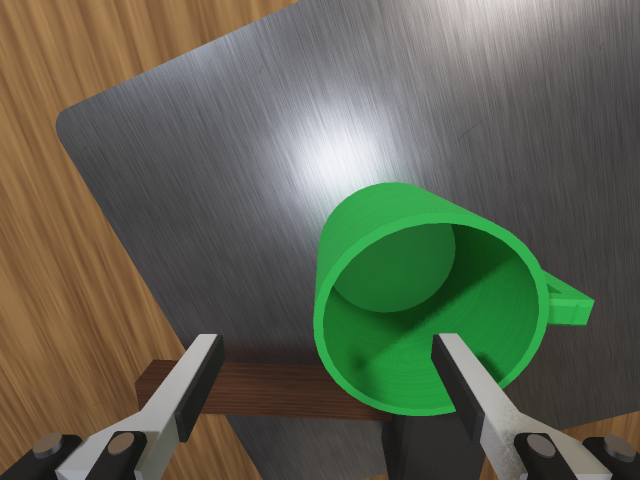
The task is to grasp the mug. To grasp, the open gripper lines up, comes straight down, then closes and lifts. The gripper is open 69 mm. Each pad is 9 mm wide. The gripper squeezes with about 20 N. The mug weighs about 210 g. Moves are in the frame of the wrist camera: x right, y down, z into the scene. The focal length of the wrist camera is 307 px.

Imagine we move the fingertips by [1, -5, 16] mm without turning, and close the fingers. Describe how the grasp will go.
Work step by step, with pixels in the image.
Open fingertips: [238, 318] and [417, 317]
Their height above the table: 71 mm
Way in: clear.
The fingers overlap it by 6 mm from their tips.
Width at the pads: 3 mm
Once gripped, the pads press on it head-on.
Weight: about 210 g
Center of mass: [411, 274], 46 mm horizontally from the middle of where it's gripped
The pads can hold that.
Answer: It's held firmly, and lifts cleanly.

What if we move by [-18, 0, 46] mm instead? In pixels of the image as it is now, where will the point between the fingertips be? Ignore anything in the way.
[287, 313]

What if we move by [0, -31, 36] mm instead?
[325, 250]
